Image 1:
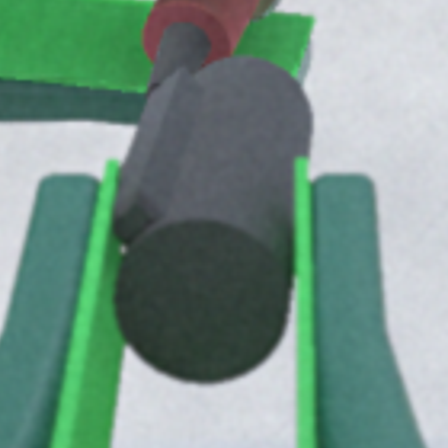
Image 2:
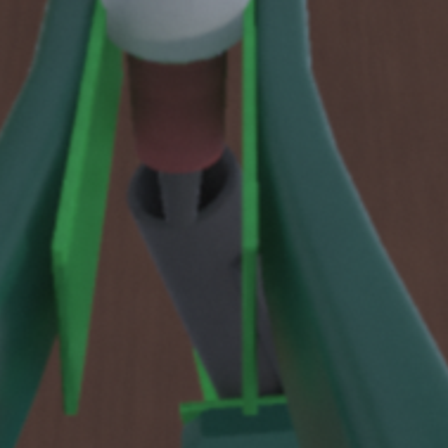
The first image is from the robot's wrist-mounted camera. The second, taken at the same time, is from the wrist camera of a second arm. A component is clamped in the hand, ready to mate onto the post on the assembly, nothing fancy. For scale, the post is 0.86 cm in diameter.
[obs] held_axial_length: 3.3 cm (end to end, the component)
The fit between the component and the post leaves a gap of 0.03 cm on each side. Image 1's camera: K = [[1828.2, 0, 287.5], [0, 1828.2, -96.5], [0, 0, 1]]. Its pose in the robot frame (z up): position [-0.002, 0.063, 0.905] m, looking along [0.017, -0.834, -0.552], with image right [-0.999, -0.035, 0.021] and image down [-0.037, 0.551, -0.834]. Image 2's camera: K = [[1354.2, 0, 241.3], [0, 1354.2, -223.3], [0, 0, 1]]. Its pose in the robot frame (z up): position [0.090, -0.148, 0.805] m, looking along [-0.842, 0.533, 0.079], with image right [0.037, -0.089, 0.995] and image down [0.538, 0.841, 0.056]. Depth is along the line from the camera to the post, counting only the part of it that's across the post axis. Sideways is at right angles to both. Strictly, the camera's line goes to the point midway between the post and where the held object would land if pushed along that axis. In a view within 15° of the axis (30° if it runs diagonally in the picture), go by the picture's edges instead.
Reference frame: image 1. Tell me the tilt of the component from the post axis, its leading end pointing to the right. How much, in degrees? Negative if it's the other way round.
-2

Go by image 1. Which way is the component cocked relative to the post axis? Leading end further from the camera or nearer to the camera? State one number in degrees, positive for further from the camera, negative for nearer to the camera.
18

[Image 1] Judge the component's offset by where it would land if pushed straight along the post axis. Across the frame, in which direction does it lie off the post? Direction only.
right

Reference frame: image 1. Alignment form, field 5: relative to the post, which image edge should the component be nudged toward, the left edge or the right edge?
Left edge

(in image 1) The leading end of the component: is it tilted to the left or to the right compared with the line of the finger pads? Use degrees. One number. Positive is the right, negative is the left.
3
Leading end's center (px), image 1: [244, 121]
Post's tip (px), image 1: [160, 96]
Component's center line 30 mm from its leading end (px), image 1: [206, 281]
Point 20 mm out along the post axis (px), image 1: [86, 252]
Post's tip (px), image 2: [180, 218]
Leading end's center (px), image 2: [181, 179]
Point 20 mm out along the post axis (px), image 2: [184, 388]
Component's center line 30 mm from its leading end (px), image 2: [265, 372]
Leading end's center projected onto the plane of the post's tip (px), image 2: [181, 164]
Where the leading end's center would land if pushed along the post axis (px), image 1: [249, 108]

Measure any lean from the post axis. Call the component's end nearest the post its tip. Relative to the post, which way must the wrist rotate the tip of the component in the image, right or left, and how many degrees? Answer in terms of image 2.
Right, 16 degrees

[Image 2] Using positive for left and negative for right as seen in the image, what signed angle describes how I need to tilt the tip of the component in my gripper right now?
-16°
